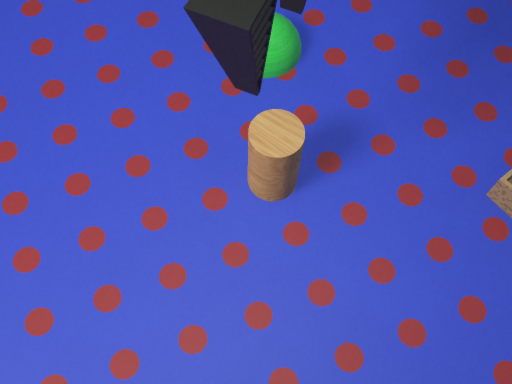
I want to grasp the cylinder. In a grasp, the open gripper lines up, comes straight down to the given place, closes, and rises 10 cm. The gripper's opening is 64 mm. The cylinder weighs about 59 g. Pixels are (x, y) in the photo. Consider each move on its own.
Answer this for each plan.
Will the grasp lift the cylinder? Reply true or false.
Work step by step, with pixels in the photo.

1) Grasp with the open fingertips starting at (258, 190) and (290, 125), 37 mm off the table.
Way in: clear.
The fingers overlap it by 36 mm from their tips.
Width at the pads: 40 mm
Once gripped, the pads press on it head-on.
Weight: about 59 g
Center of mass: (274, 157), 0 mm horizontally from the middle of where it's gripped
The pads can hold that.
Answer: true

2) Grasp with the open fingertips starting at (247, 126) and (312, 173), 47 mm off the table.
Way in: clear.
The fingers overlap it by 26 mm from their tips.
Width at the pads: 40 mm
Once gripped, the pads press on it head-on.
Weight: about 59 g
Center of mass: (274, 157), 3 mm horizontally from the middle of where it's gripped
The pads can hold that.
Answer: true
